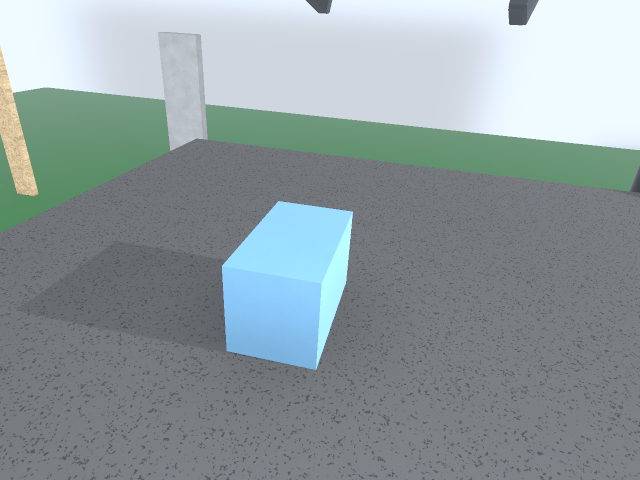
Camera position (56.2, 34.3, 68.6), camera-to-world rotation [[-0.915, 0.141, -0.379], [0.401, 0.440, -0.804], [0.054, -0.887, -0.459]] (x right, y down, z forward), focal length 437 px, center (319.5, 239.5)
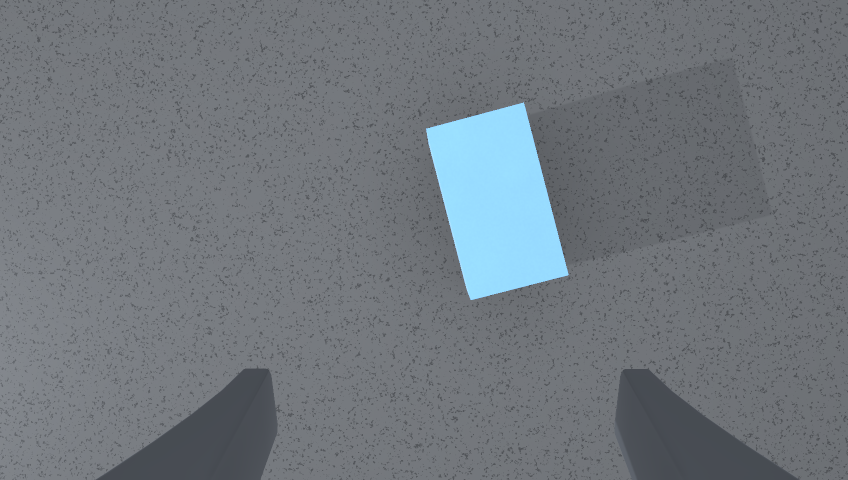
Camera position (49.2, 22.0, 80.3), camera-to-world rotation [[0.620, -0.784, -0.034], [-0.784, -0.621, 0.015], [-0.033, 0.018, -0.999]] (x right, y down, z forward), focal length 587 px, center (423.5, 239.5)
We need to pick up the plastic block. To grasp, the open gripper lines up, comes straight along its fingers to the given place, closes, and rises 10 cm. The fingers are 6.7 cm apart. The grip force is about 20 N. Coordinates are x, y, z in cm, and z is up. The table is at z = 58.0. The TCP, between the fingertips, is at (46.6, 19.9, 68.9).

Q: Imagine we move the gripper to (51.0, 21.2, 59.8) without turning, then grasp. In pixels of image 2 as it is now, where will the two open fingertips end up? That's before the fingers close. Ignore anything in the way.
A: (394, 203) and (588, 201)

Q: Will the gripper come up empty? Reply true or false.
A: false

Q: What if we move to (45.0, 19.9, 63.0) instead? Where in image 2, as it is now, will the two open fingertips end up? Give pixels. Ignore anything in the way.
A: (298, 383) and (524, 383)

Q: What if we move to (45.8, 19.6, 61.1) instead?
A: (332, 355) and (536, 355)

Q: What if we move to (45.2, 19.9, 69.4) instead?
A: (221, 464) and (578, 466)

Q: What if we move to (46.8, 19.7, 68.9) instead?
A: (286, 400) and (631, 401)

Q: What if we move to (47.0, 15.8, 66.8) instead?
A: (448, 472) and (743, 474)

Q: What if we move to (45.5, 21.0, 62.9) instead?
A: (281, 347) and (505, 347)

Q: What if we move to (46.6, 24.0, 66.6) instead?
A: (163, 262) and (447, 260)

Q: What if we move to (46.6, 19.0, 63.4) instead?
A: (352, 365) and (586, 365)
